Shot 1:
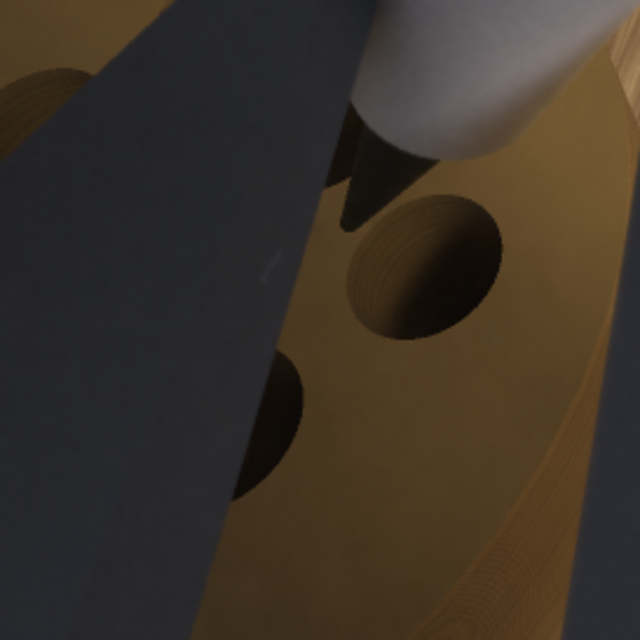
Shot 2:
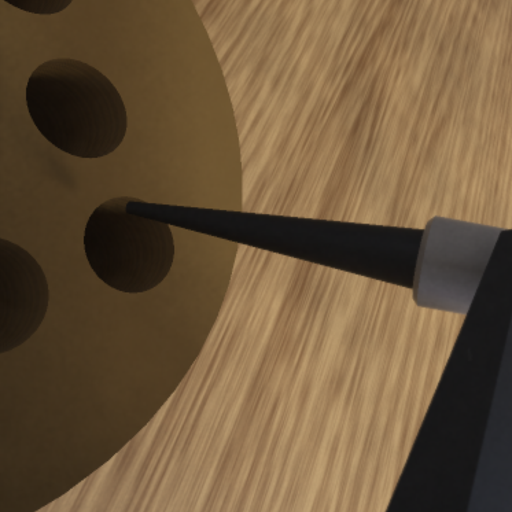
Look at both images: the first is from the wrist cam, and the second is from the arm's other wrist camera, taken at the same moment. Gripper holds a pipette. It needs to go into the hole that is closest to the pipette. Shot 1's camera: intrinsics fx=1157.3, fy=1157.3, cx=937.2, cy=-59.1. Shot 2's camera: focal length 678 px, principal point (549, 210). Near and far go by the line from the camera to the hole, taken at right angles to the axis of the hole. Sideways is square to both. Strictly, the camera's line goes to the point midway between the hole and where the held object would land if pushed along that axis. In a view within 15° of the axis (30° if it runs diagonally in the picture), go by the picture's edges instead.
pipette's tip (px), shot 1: (350, 222)
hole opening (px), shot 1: (425, 264)
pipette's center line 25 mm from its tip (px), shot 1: (395, 153)
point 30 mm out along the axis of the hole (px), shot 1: (311, 138)
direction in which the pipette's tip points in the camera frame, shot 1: [-0.53, 0.43, 0.73]
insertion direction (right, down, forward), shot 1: [-0.02, 0.60, 0.80]
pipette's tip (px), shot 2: (129, 207)
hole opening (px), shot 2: (132, 244)
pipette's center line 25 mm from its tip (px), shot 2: (286, 235)
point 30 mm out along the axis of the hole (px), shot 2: (272, 212)
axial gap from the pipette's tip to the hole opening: 6.0 mm
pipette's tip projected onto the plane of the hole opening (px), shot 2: (102, 213)
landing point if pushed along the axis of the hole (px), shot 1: (371, 244)
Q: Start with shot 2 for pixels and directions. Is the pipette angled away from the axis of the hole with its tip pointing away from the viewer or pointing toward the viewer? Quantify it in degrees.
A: toward, 21°
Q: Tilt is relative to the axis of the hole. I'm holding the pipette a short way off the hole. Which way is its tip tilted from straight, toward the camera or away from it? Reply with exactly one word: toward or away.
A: toward
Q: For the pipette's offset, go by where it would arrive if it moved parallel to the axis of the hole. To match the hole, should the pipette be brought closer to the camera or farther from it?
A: Farther
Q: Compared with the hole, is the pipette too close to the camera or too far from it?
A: Too close
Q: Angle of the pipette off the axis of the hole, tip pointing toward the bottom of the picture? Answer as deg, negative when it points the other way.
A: -24
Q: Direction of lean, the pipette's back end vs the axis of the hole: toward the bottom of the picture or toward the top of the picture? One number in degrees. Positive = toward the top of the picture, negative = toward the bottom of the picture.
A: -24
